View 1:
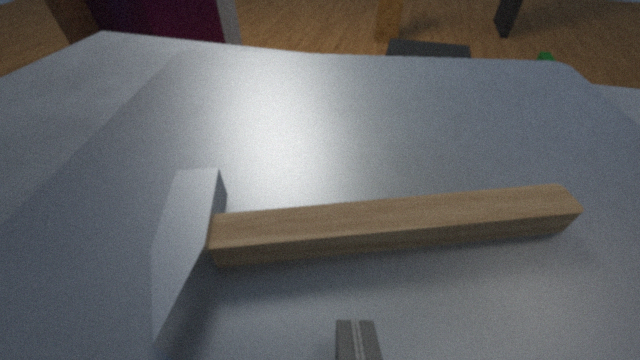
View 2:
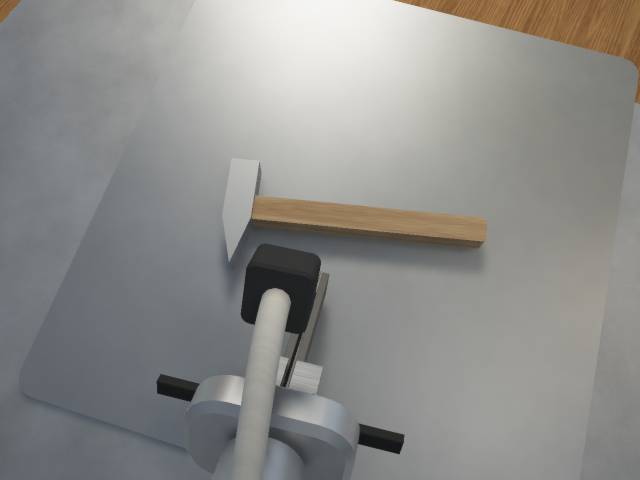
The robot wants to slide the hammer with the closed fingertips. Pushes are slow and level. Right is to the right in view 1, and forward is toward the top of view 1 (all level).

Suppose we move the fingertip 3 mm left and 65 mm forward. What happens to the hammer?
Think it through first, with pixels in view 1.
The push goes from (353, 344) to (336, 195).
In view 1, it goes mostly up.
The center of mass is at (218, 233).
The push's line passes right of the center of mass.
Pushing up, right of the center of mass, turns it counterclockwise.
Answer: It slides, and turns counterclockwise by about 25° (seen from above).

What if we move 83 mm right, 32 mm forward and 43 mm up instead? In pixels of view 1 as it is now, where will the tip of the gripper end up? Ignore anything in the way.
(632, 183)

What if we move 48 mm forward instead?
(345, 224)

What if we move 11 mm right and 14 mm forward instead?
(380, 301)

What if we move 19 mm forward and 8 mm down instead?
(348, 298)

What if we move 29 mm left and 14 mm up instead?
(259, 329)
